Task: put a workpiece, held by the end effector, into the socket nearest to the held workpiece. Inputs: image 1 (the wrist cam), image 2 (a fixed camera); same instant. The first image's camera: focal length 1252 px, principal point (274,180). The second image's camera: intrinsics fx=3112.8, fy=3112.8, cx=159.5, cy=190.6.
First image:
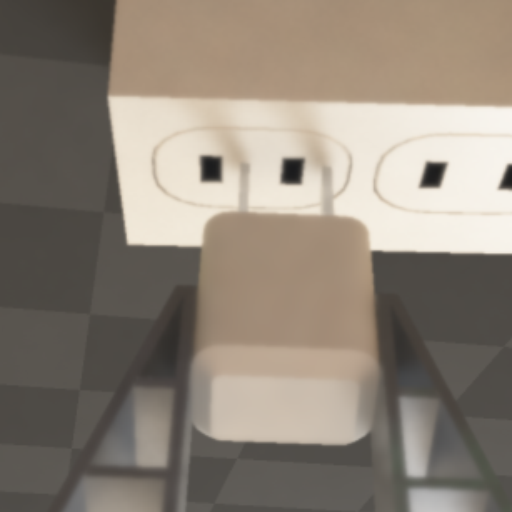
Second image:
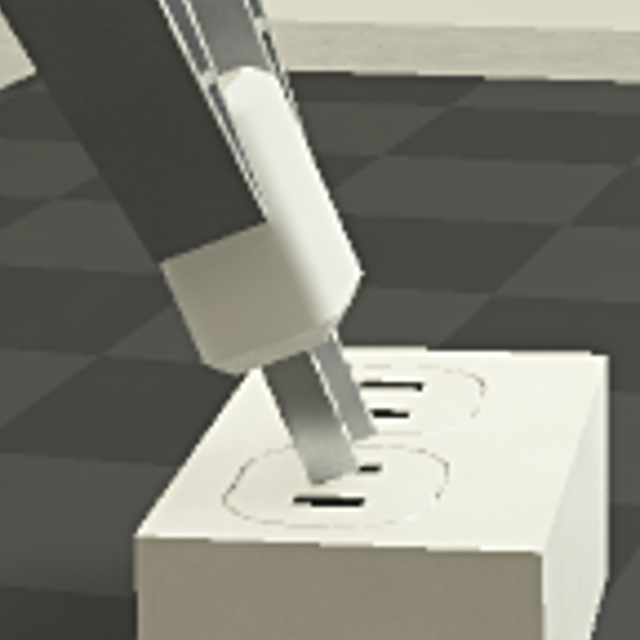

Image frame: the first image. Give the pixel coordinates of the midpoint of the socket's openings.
(251,170)

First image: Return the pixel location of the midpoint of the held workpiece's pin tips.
(285,179)

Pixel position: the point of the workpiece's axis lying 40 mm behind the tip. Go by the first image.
(284,366)

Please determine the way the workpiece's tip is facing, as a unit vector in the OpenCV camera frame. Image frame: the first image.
[0.01, -0.62, 0.79]

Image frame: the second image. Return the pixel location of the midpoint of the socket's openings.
(337,484)

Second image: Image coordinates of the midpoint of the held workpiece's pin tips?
(346,459)

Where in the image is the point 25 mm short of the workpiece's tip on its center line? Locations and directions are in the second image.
(264,271)

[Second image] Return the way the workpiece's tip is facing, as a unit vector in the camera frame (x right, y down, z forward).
[0.40, 0.91, 0.14]

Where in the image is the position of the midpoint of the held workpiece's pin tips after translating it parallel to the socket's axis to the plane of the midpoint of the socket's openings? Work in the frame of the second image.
(346,470)

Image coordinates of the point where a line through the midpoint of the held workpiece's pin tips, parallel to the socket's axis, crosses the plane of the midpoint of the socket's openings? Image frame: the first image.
(285,172)

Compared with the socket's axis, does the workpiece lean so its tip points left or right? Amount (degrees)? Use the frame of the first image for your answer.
0°

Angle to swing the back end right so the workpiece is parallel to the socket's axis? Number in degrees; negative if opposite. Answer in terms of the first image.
0

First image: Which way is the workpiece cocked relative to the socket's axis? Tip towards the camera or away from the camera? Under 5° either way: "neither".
away

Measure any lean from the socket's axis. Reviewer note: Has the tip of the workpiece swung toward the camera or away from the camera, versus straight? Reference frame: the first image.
The tip has swung 22° away from the camera.

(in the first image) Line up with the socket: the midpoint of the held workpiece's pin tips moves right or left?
left

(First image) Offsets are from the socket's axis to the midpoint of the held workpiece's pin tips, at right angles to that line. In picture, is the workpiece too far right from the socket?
Yes

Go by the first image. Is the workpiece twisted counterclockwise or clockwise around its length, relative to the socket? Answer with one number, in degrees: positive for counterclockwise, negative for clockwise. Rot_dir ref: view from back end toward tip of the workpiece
0

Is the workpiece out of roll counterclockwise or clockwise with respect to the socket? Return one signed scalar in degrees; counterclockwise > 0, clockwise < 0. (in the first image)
0

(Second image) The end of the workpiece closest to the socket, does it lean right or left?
It leans right.

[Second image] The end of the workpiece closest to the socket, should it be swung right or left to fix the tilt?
It should be swung left.
